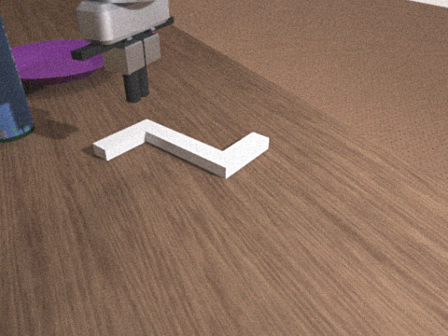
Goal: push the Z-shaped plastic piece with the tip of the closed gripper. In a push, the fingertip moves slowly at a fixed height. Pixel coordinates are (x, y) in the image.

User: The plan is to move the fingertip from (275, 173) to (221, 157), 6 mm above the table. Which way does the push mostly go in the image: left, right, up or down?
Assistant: left

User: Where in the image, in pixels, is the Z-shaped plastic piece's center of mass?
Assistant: (182, 146)

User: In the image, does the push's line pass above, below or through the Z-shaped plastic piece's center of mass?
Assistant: Through it

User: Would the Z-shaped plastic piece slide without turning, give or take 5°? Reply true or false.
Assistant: true
